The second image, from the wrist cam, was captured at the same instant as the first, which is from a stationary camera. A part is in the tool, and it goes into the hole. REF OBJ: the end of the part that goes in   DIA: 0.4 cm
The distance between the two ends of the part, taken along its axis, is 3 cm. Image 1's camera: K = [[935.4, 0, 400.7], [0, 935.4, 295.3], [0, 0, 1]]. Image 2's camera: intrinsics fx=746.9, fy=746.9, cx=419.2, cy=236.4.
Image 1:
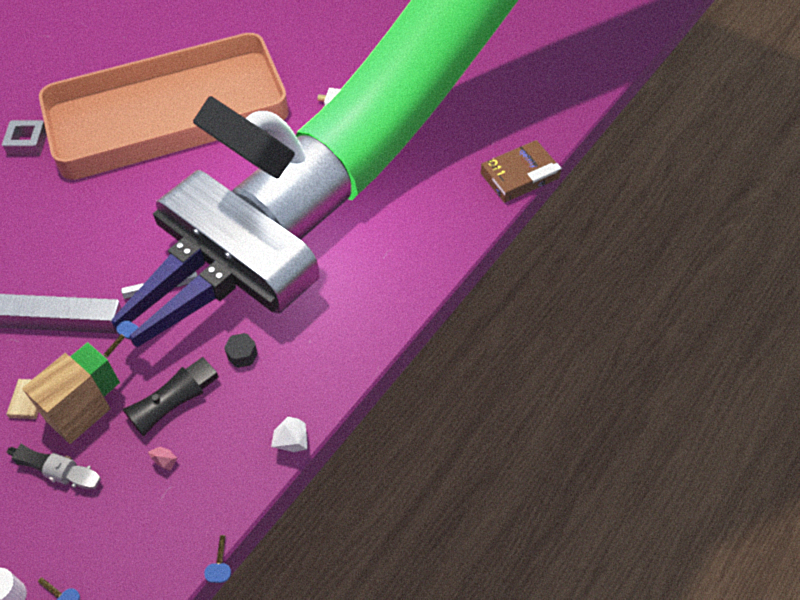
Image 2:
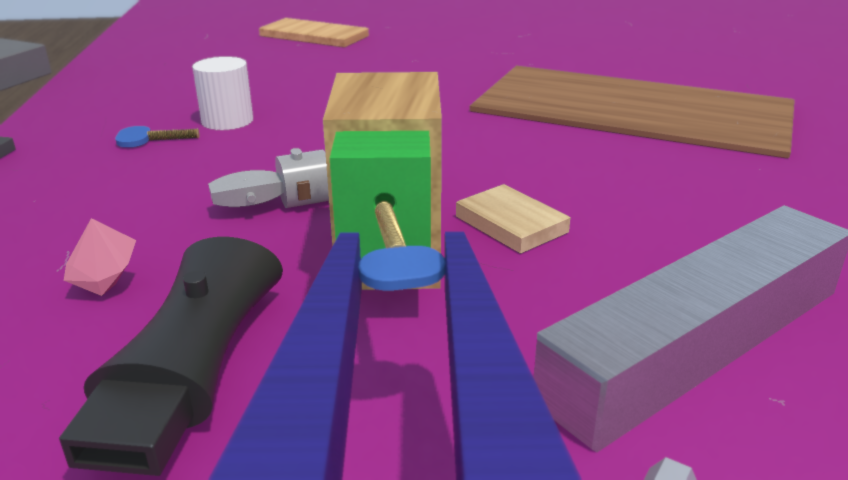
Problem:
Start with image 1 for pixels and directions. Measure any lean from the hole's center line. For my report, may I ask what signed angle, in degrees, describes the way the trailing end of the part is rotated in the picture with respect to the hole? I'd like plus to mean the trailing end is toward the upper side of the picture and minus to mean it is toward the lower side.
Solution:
+9°

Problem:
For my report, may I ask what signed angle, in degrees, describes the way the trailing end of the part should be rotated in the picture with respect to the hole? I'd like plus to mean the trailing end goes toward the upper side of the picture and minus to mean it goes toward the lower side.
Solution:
-9°

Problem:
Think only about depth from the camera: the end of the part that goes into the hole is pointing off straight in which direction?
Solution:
Toward the camera

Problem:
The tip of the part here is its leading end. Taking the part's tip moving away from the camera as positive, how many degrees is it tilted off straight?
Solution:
-6°
